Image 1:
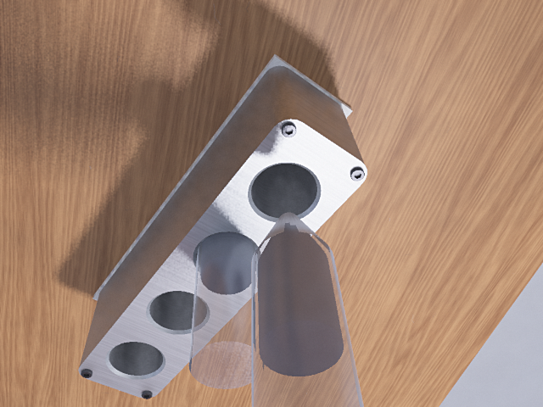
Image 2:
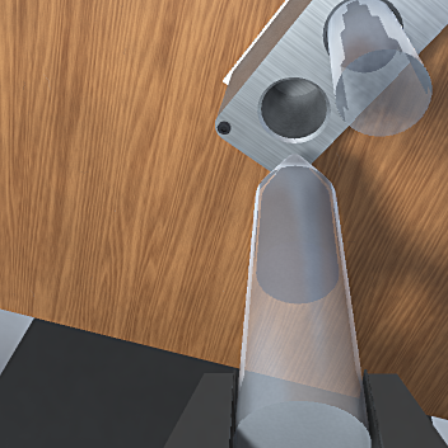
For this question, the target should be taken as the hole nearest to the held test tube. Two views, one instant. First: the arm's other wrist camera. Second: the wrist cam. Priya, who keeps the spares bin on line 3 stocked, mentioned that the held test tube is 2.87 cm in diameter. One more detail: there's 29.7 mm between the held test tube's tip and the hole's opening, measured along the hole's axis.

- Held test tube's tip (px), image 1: (288, 219)
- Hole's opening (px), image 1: (284, 193)
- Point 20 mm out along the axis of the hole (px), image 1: (288, 221)
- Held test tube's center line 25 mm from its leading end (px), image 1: (292, 263)
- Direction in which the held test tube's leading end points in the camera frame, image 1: [-0.03, -0.57, 0.82]
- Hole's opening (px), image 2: (293, 111)
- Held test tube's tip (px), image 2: (294, 161)
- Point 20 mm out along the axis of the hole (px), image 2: (292, 132)
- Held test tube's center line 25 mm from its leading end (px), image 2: (295, 198)
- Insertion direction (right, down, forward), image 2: [0.08, -0.46, 0.88]
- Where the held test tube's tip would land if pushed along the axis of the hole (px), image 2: (295, 127)
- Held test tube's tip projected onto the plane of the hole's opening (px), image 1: (282, 178)
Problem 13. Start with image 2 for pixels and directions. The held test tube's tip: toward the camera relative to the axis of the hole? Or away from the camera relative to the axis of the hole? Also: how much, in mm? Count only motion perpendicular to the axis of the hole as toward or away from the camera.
Away, 8.2 mm
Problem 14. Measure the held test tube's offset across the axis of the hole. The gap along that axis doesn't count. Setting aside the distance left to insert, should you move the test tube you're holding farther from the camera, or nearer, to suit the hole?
Nearer
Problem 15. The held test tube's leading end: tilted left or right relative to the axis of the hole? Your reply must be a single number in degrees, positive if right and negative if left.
-2
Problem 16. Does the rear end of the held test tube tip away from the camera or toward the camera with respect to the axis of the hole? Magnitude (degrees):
Away, 1°
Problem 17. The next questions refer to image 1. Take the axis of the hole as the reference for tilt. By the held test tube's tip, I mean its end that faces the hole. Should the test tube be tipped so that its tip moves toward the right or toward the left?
Its tip should move toward the left.
